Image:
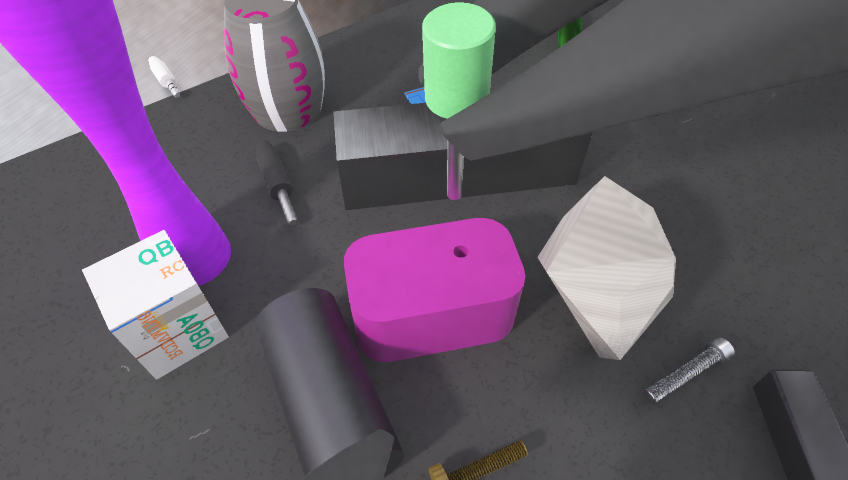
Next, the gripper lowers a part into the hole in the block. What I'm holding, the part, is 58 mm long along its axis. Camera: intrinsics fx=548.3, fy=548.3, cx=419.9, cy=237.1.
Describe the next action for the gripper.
Swing the part's upper end 5.0 degrees farther from the camera, pivoting on its tip. Move the part 3.2 mm right and 1.3 mm closer to the camera. Then push it straight in.
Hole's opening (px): (460, 251)
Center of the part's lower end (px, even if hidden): (454, 195)
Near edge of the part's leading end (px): (454, 199)
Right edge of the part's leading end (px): (460, 195)
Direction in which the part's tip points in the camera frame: [0.04, 0.54, 0.84]
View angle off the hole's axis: 36.5 degrees
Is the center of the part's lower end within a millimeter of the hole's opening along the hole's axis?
No
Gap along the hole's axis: 25.7 mm
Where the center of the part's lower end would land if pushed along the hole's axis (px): (451, 247)
